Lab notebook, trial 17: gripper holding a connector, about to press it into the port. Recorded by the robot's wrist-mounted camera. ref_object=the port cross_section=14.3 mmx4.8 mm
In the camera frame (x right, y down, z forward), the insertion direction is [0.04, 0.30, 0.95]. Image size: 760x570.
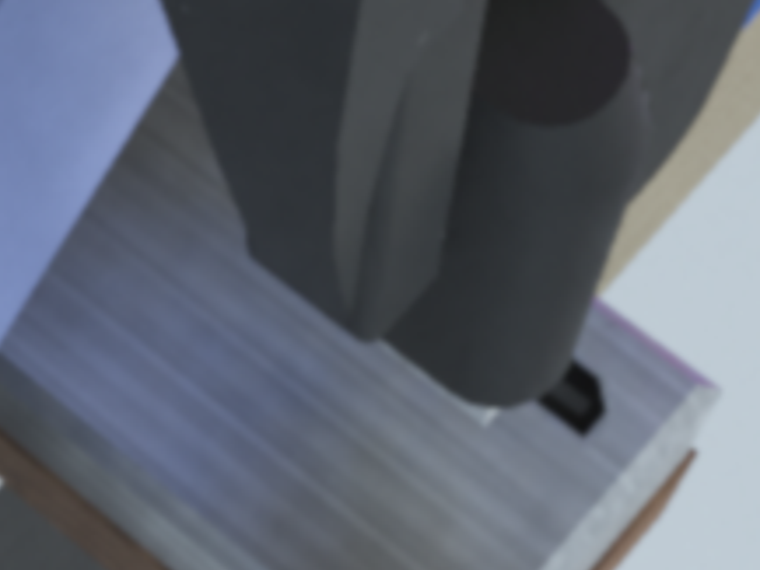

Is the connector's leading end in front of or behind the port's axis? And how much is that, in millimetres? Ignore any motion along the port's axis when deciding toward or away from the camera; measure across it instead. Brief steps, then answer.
Tip at (426, 344), port at (528, 360)
Gap along the axis ≈ 12.5 mm
Pushed straight in, it lands at (415, 405)
Its miss has a component of 69.6 px toward the viewer
Scale that way ≈ 12.13 px/mm
Offset = 69.6 / 12.13 = 5.7 mm
So: In front, 5.7 mm

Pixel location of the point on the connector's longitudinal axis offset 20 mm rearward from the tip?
(448, 221)

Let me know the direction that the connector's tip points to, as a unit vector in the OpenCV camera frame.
[0.04, 0.30, 0.95]

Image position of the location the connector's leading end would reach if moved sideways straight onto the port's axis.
(549, 296)
